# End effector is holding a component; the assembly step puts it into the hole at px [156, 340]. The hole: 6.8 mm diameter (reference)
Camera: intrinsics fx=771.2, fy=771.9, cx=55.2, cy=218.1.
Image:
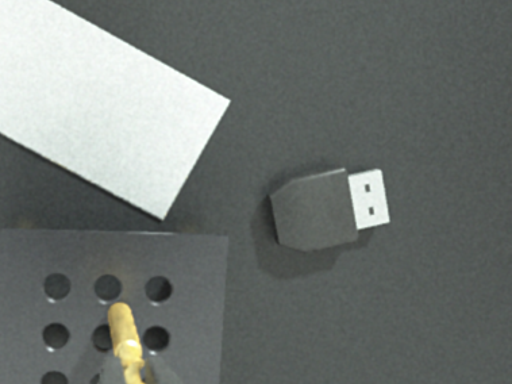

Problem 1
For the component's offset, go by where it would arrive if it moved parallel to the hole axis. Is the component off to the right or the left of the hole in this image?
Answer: The left
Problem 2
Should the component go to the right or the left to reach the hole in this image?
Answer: The right
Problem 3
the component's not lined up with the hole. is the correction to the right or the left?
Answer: to the right
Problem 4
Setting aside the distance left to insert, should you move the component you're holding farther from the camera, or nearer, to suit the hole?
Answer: Farther
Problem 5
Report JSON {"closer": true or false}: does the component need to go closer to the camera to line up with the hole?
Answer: {"closer": false}
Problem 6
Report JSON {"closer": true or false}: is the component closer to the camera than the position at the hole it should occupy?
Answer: {"closer": true}
